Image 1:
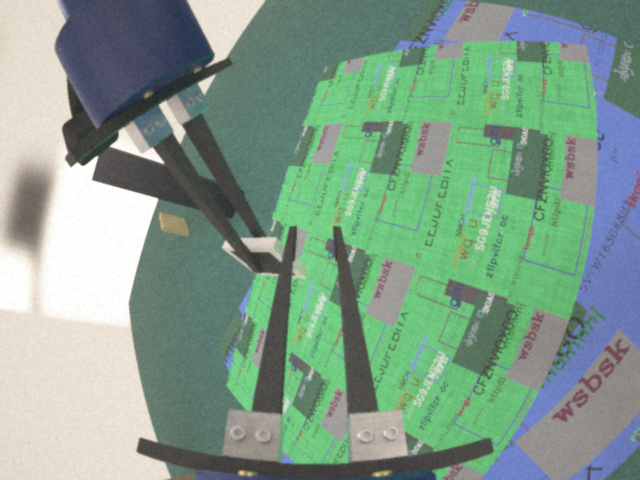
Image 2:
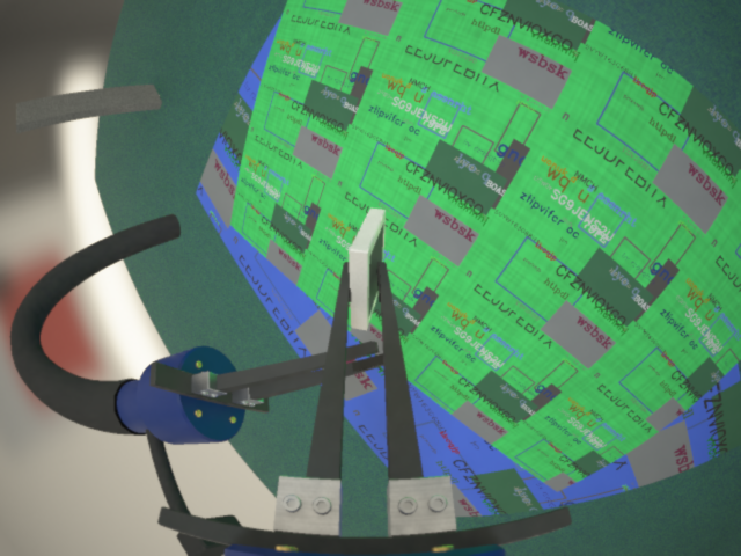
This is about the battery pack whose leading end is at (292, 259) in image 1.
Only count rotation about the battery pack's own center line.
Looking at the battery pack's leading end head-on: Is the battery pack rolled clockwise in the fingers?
no

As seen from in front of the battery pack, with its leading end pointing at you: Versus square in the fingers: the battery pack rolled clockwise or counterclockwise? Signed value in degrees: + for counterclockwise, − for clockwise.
+13

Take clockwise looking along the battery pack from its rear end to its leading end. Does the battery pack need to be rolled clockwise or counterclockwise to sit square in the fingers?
counterclockwise

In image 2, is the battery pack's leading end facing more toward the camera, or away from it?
away

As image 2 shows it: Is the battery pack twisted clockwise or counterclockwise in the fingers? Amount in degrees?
clockwise, 13 deg
